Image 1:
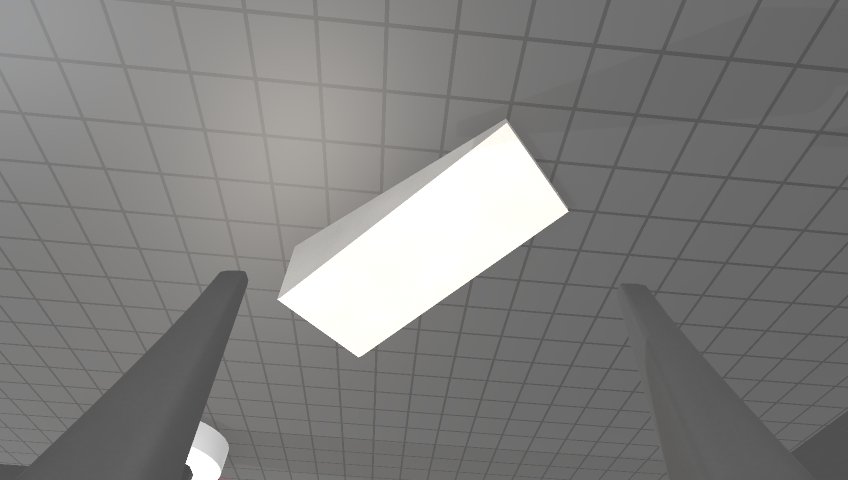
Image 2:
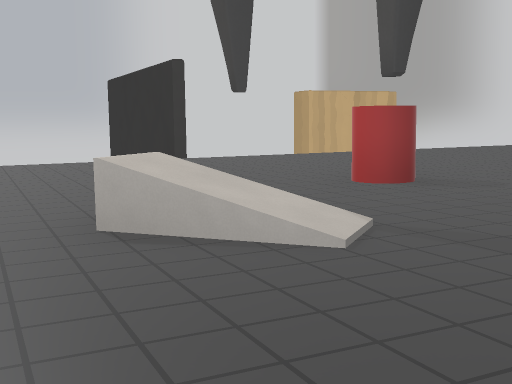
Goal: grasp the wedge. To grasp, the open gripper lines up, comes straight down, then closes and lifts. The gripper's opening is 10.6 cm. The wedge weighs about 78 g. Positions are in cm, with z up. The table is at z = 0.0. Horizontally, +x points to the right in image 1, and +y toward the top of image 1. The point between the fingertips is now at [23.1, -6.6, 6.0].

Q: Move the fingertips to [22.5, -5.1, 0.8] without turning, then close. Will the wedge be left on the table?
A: Yes
